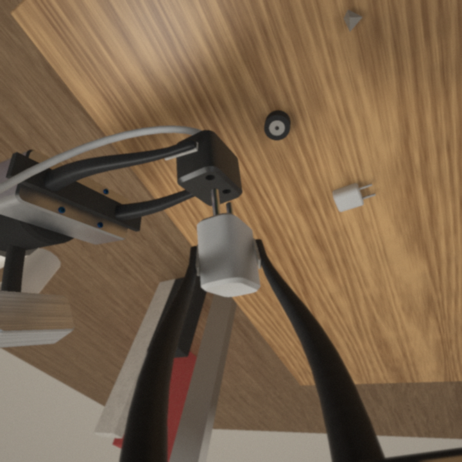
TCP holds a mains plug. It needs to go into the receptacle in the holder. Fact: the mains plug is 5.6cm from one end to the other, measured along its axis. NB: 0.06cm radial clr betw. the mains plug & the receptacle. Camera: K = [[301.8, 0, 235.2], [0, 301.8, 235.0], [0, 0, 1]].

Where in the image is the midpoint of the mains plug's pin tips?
[222, 197]

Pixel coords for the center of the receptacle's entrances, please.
[218, 184]

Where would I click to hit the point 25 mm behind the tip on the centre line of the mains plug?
[226, 235]

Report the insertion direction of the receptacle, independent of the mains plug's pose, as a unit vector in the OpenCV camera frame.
[-0.11, -0.92, 0.38]

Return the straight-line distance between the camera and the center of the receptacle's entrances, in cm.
18.1 cm

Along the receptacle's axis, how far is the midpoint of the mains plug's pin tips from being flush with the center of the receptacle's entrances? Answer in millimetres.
6.7 mm

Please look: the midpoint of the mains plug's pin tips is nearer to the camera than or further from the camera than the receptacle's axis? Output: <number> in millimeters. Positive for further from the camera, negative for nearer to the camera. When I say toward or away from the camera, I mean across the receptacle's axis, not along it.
3.1

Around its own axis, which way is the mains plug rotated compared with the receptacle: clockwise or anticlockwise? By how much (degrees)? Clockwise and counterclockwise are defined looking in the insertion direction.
clockwise, 2.9°

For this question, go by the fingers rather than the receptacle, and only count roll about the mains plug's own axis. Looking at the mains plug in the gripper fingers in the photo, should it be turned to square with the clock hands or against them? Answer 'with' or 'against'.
with

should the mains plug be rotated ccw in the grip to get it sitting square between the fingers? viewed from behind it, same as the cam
no

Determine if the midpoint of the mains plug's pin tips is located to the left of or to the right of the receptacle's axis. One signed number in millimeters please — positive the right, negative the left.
1.3

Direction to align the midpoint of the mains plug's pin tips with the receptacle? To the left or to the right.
left

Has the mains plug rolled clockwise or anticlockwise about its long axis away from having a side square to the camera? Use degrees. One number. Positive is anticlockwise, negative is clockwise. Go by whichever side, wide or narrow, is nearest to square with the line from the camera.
24.1
